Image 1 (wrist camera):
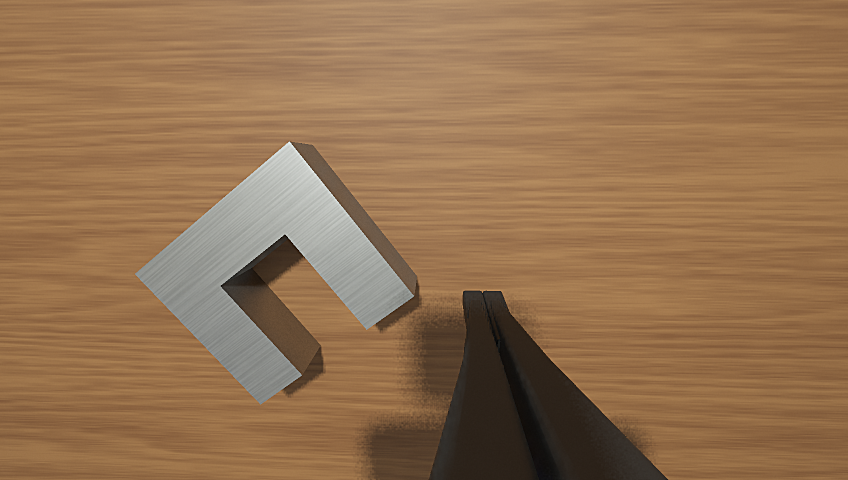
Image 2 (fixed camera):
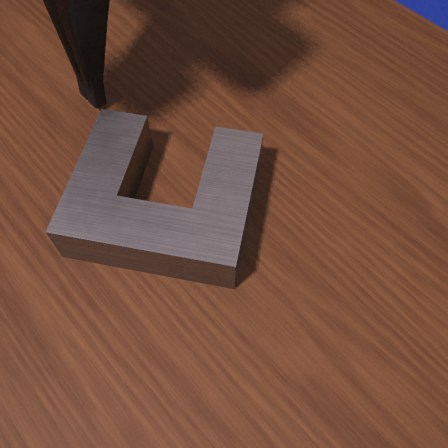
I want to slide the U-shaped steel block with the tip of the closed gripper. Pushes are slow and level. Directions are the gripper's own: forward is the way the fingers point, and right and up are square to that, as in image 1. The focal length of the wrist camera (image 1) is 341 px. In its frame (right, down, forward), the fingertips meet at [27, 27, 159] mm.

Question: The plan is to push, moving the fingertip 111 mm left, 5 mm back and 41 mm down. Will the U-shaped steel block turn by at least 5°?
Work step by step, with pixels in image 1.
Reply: The push goes from [481, 297] to [255, 373].
In image 1, it goes mostly left.
The center of mass is at [279, 266]. Projected to the push's height, it's at [287, 261].
The push's line passes below the center of mass.
Pushing left, below the center of mass, turns it clockwise.
Answer: Yes
